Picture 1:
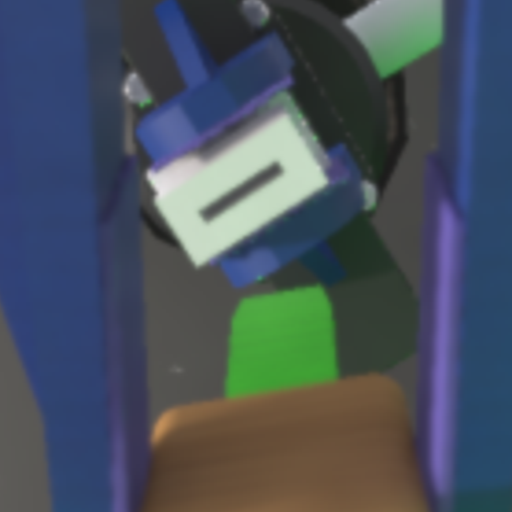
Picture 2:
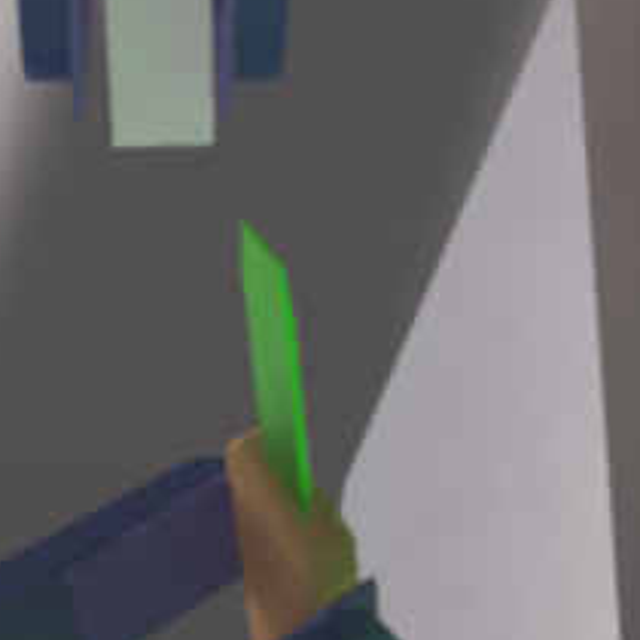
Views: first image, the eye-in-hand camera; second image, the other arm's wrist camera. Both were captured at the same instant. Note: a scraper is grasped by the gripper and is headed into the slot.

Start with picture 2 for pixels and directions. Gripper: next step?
Swing the scraper's tail end 5.0 deg to the left and 5.6 deg nearer to the camera, pivoting on its tip. Turn it 22.0 deg anticlockwise, as seen from its tail end. Shift the scraper 0.0101 m to the left and 0.0016 m nearer to the camera. Then guide it straight in.
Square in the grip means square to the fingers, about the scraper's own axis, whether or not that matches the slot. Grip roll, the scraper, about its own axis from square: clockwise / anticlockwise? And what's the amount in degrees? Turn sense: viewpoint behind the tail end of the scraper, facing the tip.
9.9 deg anticlockwise
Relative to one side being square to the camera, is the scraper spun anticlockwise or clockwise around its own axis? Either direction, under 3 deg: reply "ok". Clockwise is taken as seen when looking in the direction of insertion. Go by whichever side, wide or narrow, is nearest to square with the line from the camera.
Clockwise
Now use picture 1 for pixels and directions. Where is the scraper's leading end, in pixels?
(281, 294)
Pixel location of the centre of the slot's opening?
(241, 192)
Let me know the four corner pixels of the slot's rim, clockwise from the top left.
(197, 211), (277, 159), (285, 173), (206, 224)
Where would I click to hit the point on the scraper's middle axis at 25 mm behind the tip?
(282, 371)
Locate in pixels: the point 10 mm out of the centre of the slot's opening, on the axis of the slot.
(242, 202)
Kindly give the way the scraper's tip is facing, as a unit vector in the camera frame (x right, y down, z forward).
[0.01, -0.43, 0.90]
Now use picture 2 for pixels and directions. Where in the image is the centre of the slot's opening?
(162, 97)
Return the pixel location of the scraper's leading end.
(261, 241)
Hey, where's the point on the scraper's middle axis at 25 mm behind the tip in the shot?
(279, 404)
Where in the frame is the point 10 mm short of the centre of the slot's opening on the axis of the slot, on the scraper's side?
(165, 181)
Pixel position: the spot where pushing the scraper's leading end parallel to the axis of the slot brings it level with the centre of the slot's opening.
(261, 88)
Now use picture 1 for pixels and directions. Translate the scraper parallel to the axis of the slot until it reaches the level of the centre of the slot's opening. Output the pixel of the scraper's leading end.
(276, 267)
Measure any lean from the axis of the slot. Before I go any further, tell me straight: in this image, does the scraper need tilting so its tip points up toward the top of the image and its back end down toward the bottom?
No
